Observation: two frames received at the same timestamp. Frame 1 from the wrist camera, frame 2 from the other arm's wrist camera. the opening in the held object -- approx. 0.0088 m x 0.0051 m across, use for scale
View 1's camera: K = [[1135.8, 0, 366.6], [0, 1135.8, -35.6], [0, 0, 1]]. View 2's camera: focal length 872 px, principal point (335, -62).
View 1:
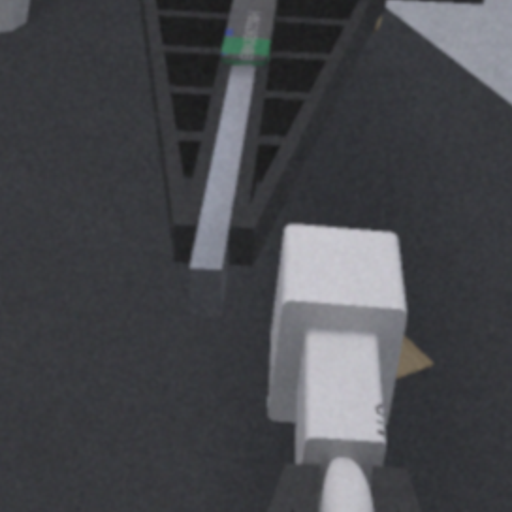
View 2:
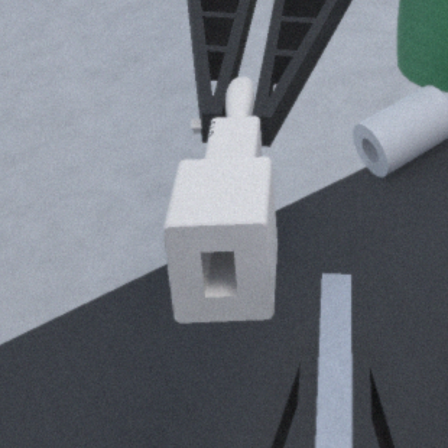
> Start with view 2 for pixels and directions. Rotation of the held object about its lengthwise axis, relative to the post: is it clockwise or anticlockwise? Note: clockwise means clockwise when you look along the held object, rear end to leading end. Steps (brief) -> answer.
Across its leading end, its midline runs from (168, 276) to (270, 272)
Matched to the post, that would run from (168, 273) to (270, 275)
So it's rolled about 4° clockwise
Answer: Clockwise
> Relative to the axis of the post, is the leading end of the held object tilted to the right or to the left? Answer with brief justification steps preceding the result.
Leading end at (219, 274)
50 mm back along its center line: (243, 98)
If it were straight, that would be at (252, 98)
The difference has a component of 8.6 px to the left
At about 4.85 px/mm, that's 8.6 / 4.85 = 1.8 mm
Its rear end leans asin(1.8 / 50) = 2° that way, so its leading end points to the right
Answer: Right
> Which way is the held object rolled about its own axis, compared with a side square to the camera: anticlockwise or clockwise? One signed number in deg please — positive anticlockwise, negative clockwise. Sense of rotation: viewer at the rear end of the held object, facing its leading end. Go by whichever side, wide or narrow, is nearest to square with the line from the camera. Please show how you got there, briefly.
Across its leading end, its midline runs from (168, 276) to (270, 272)
Square to the camera, that would run from (168, 269) to (270, 279)
So it's rolled about 11° clockwise
Answer: -11
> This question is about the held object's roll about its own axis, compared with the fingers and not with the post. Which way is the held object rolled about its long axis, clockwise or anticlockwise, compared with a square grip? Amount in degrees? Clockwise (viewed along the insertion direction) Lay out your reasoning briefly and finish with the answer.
Across its leading end, its midline runs from (168, 276) to (270, 272)
Square in the fingers, that would run from (168, 272) to (270, 275)
So it's rolled about 5° clockwise
Answer: Clockwise, 5°
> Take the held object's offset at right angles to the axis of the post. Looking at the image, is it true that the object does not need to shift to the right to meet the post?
No
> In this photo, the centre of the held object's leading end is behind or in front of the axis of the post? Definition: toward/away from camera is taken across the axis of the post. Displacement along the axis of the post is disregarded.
In front
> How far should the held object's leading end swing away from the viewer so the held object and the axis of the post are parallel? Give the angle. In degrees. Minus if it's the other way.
0
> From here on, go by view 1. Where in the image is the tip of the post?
(205, 292)
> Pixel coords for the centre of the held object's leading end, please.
(333, 284)
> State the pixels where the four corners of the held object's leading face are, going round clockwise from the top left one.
(285, 222), (398, 232), (379, 343), (270, 335)
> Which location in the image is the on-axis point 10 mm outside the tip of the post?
(196, 341)
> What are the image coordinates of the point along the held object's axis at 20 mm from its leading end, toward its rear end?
(336, 388)
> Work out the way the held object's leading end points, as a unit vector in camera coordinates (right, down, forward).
[-0.05, -0.38, 0.92]
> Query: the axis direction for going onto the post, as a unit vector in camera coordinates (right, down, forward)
[-0.01, -0.38, 0.93]
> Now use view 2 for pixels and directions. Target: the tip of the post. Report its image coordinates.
(335, 294)
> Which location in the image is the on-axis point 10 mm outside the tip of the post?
(336, 249)
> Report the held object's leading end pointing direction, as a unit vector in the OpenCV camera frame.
[0.02, 0.37, -0.93]
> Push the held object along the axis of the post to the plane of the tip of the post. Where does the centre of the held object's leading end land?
(219, 276)
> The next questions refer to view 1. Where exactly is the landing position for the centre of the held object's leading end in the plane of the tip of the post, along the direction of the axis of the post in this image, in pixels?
(333, 282)
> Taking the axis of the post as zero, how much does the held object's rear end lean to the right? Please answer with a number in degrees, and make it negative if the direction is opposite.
2
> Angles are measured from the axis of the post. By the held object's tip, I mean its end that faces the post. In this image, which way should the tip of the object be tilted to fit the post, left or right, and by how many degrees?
Right, 2 degrees
